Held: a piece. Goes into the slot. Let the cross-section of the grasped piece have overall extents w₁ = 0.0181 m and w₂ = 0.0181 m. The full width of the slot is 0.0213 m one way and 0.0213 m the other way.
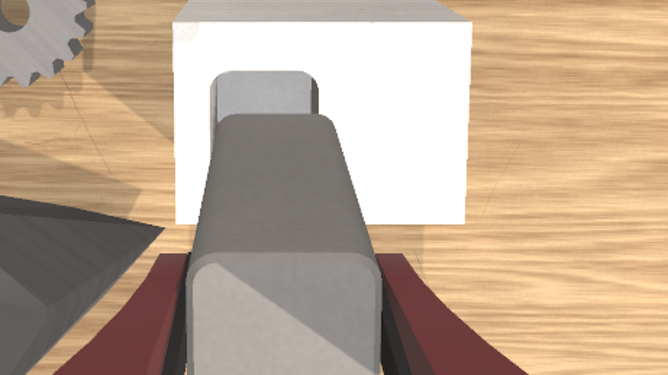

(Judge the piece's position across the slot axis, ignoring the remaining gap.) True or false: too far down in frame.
False

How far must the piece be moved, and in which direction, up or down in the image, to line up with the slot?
2.6 mm down

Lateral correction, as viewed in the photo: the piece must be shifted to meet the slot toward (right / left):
Left

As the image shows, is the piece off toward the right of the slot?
Yes

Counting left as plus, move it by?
1.8 mm
